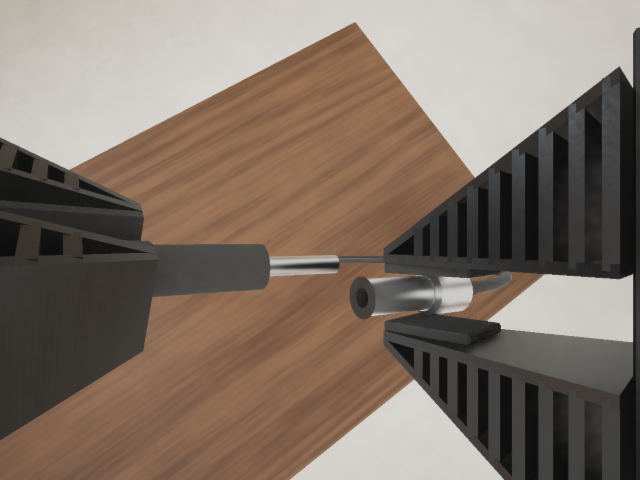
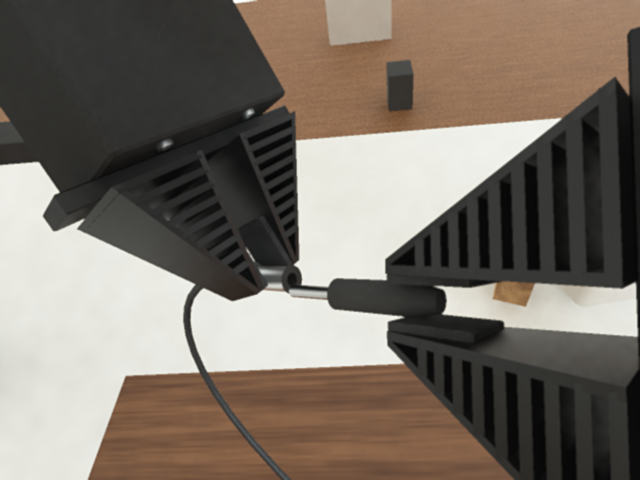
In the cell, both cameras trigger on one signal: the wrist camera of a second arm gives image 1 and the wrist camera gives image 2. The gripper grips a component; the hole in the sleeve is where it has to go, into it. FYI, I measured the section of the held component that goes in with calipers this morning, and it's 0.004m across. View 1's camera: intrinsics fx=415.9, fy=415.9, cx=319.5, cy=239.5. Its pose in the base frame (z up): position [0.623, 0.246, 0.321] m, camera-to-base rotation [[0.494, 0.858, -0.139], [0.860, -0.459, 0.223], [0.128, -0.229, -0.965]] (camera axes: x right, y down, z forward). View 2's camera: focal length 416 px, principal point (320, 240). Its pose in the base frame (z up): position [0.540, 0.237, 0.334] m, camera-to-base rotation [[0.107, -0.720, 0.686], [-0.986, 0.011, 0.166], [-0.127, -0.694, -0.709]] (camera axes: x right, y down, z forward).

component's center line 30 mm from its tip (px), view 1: (199, 268)
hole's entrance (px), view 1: (362, 297)
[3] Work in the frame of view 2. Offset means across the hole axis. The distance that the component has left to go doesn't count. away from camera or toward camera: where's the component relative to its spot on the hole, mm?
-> toward camera, 7.4 mm
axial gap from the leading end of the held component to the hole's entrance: 0.0079 m
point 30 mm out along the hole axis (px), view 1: (238, 308)
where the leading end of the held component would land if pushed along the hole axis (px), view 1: (365, 262)
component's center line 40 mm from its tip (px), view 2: (405, 298)
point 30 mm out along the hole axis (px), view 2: (364, 282)
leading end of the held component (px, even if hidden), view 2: (292, 290)
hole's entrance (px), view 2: (292, 279)
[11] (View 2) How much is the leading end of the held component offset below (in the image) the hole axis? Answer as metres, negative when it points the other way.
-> 0.0036
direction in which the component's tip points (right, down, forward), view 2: [-0.75, 0.03, 0.66]
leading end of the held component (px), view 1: (336, 264)
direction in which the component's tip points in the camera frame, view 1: [0.85, 0.00, 0.52]
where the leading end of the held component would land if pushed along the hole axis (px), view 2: (275, 289)
